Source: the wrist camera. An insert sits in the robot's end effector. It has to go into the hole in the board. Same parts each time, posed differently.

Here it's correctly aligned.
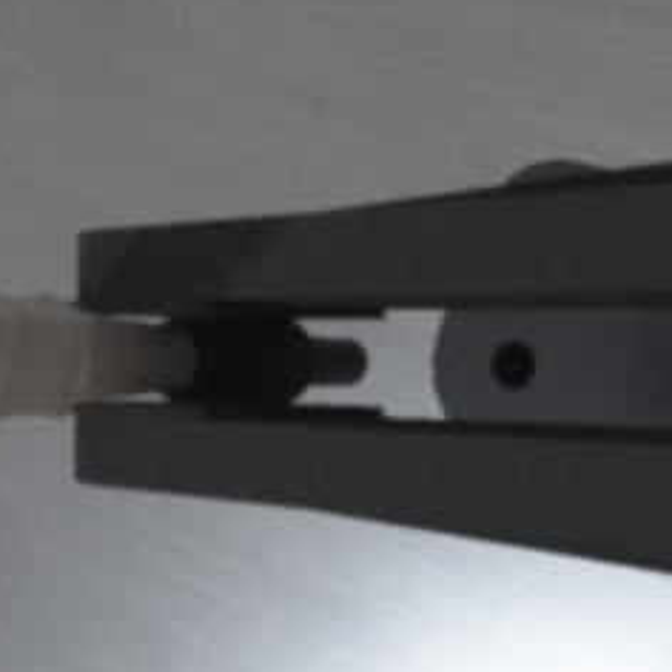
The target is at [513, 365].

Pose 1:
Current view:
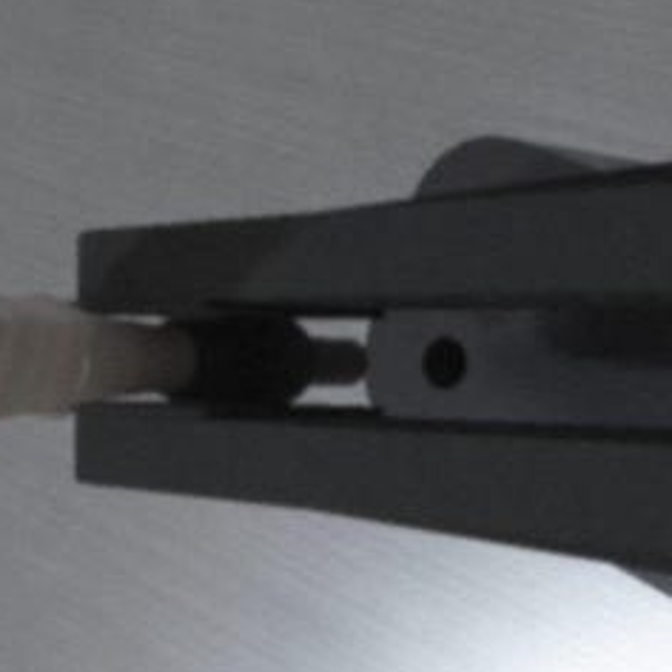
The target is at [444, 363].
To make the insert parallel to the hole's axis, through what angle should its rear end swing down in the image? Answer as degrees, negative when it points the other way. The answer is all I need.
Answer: 0
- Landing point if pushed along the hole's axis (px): [427, 362]

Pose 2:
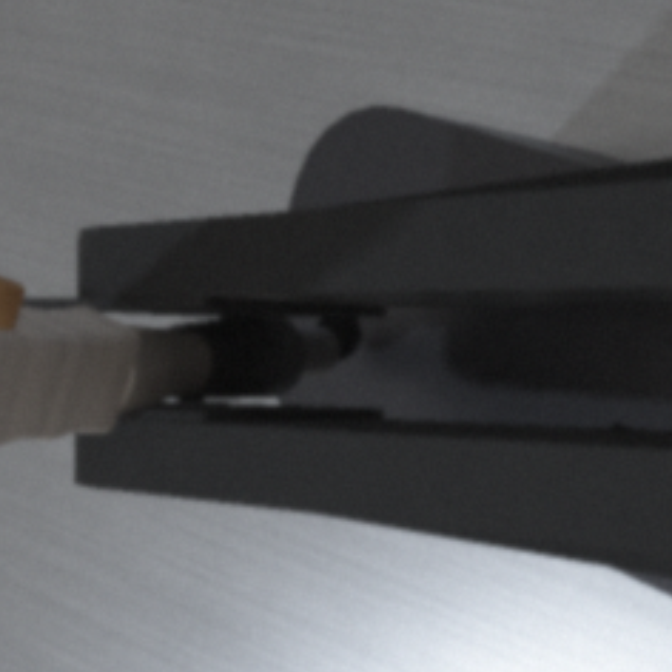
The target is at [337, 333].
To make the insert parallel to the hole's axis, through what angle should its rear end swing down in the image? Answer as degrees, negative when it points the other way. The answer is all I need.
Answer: -3
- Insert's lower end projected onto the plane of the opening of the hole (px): [349, 352]

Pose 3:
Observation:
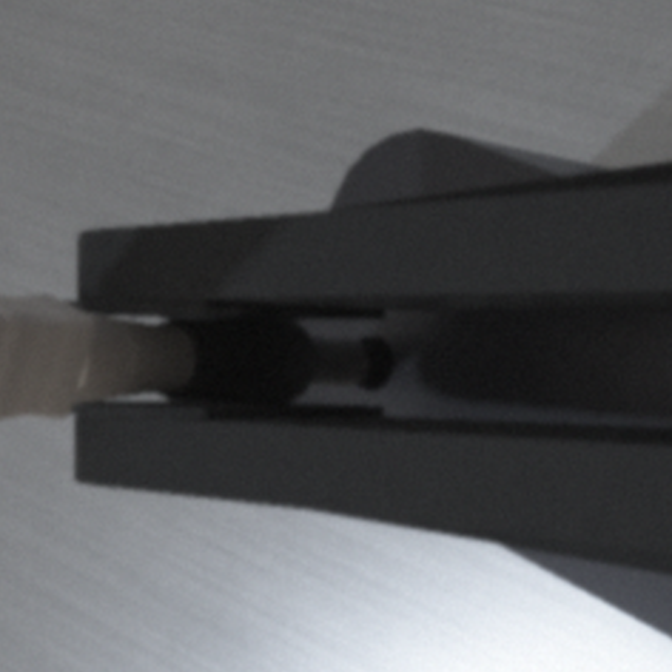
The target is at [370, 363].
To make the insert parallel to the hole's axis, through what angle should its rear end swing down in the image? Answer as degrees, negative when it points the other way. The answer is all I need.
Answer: 0
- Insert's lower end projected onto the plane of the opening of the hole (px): [369, 362]

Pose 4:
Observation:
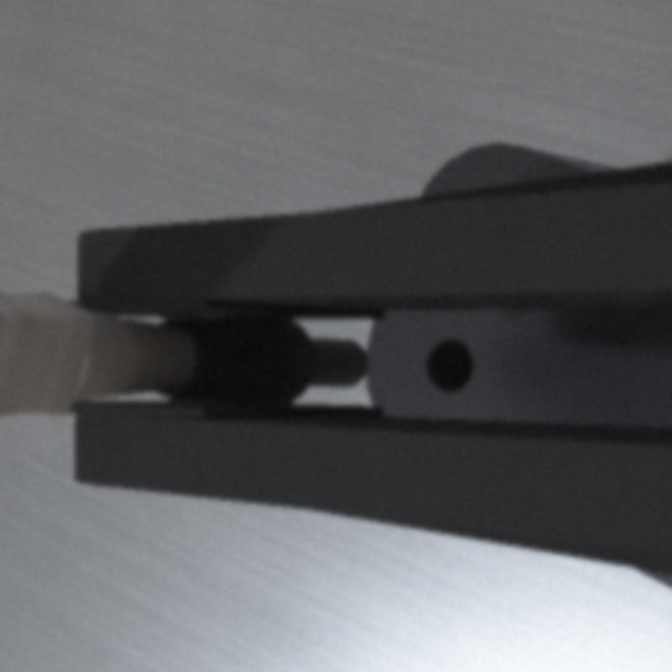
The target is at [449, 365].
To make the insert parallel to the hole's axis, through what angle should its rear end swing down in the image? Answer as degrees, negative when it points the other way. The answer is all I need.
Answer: 0
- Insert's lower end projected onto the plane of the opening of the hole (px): [434, 365]

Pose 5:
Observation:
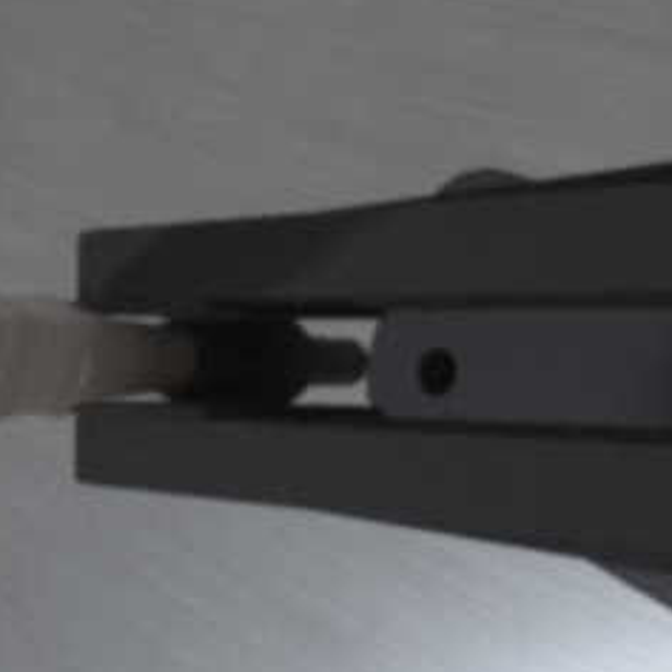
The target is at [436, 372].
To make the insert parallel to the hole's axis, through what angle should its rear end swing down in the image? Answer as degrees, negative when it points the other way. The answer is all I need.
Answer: -3
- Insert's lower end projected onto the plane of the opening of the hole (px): [510, 381]

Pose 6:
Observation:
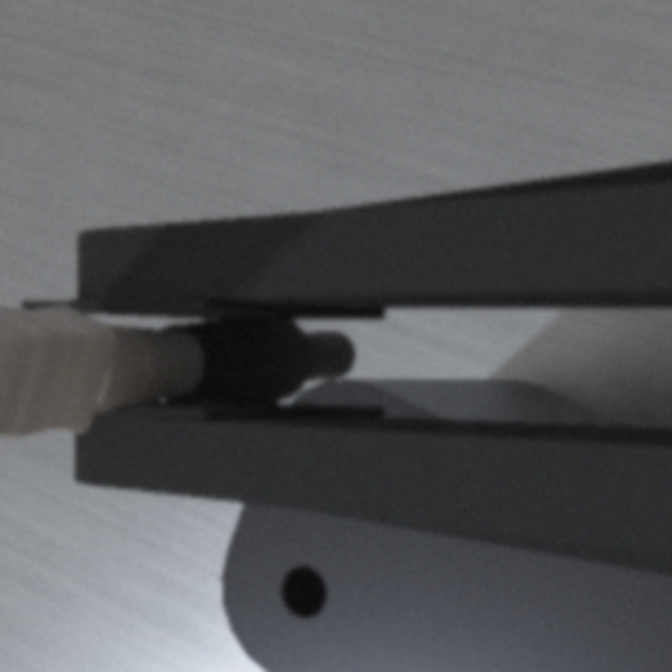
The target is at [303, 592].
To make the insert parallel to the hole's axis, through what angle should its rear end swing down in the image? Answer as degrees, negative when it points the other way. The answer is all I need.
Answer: -2
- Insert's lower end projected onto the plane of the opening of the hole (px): [377, 355]

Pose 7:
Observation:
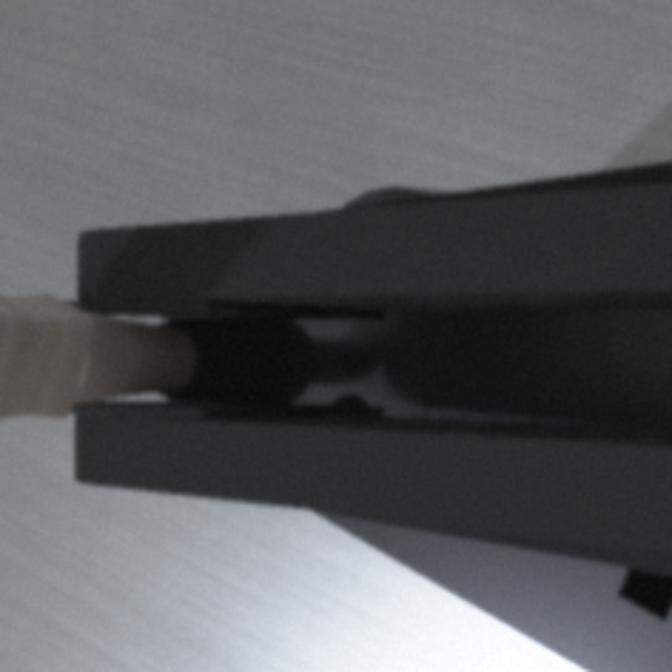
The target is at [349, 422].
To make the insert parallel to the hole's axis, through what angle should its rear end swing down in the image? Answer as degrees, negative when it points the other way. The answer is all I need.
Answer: 2
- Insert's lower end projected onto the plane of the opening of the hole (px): [350, 362]
